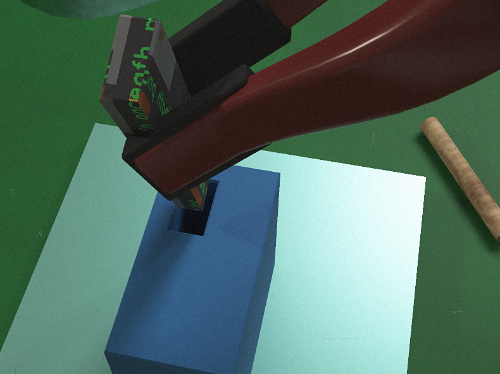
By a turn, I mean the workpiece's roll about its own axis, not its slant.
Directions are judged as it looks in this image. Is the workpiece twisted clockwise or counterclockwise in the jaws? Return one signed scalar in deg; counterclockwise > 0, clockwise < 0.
-10
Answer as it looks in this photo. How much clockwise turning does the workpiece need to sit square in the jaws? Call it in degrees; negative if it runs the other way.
-10
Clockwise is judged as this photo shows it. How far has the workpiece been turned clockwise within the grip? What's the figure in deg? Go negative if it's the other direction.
10
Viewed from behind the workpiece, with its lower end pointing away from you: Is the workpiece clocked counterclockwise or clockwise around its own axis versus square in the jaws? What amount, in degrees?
10° clockwise
